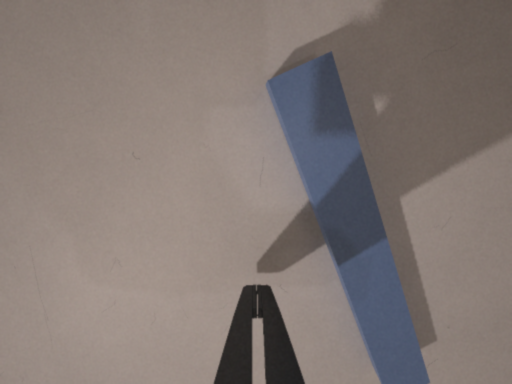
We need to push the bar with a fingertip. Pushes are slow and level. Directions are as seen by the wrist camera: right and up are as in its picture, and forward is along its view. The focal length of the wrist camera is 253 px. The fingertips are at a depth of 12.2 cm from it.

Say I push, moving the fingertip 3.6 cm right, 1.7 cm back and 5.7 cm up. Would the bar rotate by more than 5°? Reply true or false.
true

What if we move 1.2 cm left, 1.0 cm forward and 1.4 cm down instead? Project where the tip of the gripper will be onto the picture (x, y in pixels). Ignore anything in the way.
[233, 308]

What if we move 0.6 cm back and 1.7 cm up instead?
[256, 257]

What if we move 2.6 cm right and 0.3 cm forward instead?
[309, 286]

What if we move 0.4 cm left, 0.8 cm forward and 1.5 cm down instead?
[248, 311]

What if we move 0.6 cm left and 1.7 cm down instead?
[245, 324]
